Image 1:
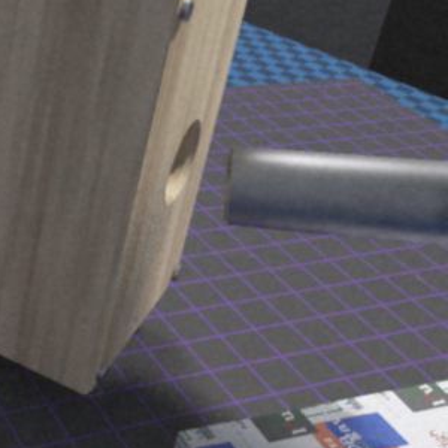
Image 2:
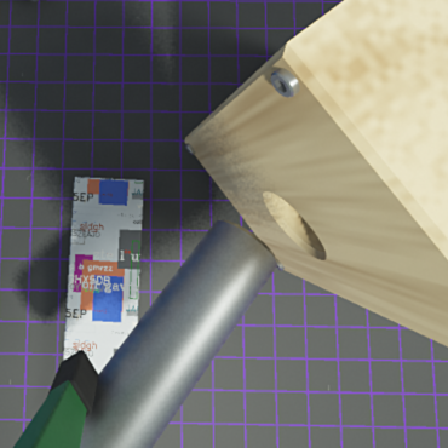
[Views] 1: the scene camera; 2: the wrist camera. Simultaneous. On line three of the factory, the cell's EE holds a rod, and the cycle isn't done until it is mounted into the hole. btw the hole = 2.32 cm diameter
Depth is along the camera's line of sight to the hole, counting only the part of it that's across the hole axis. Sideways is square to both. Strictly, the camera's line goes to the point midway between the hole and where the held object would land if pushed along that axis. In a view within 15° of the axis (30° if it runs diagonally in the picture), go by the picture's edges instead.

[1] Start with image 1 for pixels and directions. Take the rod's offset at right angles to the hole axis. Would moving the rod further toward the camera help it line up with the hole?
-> No
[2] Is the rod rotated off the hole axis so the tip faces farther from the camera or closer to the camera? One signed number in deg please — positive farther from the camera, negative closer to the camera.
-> -6
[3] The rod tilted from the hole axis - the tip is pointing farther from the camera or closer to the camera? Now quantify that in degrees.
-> closer, 6°
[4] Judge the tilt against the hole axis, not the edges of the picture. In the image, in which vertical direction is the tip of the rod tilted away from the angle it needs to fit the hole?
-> Down
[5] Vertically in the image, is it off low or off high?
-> Low
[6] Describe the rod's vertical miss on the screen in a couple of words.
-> Too far down
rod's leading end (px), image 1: (226, 185)
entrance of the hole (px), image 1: (183, 161)
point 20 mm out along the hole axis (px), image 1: (249, 185)
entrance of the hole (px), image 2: (292, 225)
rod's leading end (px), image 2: (246, 240)
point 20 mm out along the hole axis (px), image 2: (243, 263)
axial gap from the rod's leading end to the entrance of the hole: 14.8 mm
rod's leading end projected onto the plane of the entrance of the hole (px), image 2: (283, 213)
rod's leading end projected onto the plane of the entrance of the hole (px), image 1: (178, 167)
